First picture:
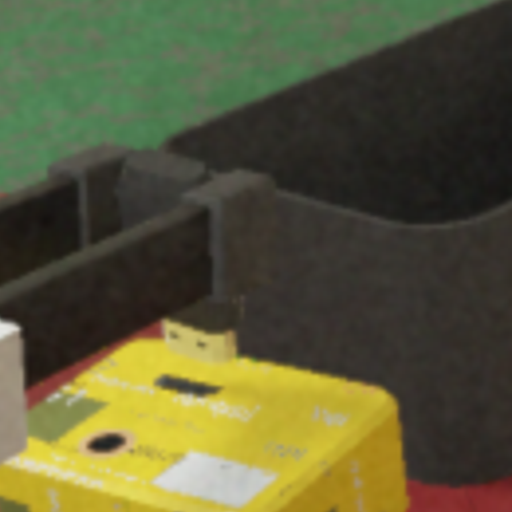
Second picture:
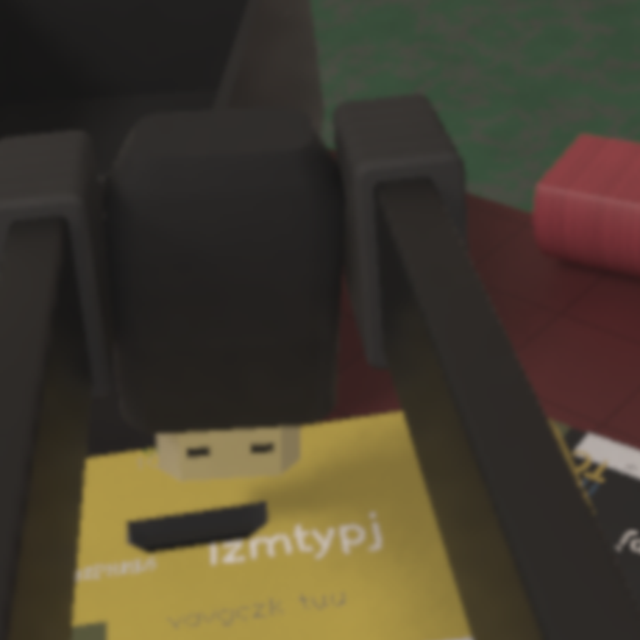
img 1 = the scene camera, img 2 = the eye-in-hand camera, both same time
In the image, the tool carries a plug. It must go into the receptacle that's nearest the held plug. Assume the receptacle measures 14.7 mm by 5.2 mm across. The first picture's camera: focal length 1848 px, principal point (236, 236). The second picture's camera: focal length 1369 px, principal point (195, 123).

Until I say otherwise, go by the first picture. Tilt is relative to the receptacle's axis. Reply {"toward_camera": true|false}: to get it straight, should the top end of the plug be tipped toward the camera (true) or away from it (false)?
{"toward_camera": false}

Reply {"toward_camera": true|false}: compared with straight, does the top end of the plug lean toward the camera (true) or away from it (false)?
{"toward_camera": true}

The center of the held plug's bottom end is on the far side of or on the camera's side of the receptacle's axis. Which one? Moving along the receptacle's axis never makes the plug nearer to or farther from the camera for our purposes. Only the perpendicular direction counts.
Camera's side

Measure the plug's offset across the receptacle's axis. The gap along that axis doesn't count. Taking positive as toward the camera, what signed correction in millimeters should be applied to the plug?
-3.0 mm

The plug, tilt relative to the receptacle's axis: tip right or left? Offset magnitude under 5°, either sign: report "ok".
ok

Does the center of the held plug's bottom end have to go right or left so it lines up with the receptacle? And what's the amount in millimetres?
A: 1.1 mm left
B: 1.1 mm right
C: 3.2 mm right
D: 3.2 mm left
D
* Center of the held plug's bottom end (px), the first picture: (198, 351)
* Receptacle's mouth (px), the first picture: (185, 386)
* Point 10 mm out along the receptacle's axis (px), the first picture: (178, 337)
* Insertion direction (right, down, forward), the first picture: [0.13, 0.91, 0.38]
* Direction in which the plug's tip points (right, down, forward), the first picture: [0.13, 0.82, 0.56]
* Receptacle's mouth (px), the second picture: (197, 528)
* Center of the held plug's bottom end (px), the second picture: (229, 461)
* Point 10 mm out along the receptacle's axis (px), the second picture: (181, 452)
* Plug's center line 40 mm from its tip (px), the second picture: (223, 135)
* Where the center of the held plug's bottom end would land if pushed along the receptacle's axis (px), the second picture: (240, 523)
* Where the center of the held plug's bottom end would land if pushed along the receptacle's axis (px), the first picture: (204, 391)

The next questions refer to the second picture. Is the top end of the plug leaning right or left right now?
Right
